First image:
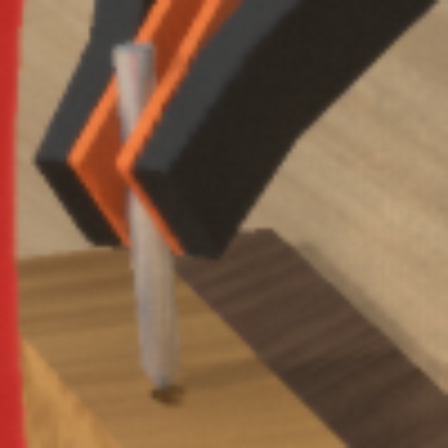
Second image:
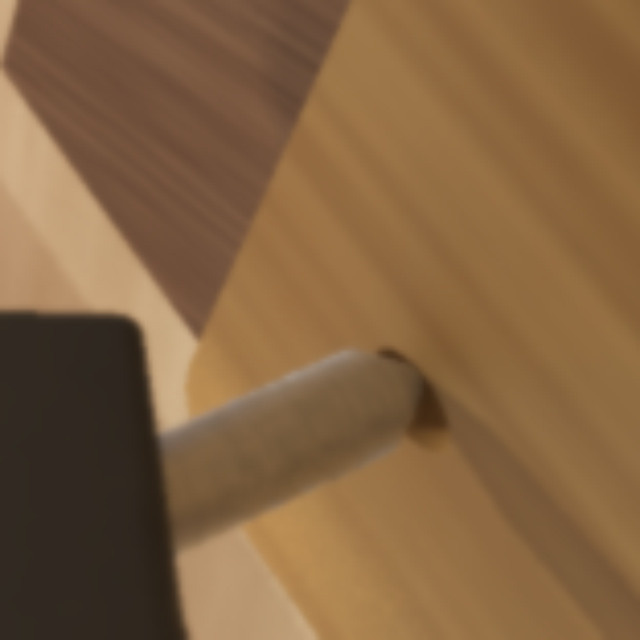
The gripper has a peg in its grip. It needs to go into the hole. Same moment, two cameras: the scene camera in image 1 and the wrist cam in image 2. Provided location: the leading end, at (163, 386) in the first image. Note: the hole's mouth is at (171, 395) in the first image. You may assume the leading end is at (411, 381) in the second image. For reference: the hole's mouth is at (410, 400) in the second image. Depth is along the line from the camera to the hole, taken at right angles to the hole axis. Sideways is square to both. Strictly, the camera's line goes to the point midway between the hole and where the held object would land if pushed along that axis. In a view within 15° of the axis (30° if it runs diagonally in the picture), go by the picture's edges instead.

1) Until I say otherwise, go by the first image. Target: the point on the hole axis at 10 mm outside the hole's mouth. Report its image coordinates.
(178, 323)
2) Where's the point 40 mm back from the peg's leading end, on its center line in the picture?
(135, 72)
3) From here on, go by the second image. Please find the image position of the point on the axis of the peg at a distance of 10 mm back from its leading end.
(247, 457)
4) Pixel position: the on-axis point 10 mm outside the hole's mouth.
(242, 512)
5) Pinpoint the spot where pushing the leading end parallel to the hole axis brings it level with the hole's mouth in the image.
(416, 377)
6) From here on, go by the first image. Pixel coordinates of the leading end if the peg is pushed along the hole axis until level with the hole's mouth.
(162, 389)
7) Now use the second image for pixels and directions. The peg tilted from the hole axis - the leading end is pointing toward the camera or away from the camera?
away
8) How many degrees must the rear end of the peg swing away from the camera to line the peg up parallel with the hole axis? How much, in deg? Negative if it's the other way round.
+12.3
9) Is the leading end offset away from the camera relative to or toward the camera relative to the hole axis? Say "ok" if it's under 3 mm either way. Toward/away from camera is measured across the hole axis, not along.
ok
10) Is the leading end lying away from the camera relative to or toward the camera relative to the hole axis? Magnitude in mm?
toward, 1.8 mm
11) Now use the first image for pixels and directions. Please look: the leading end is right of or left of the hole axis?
left
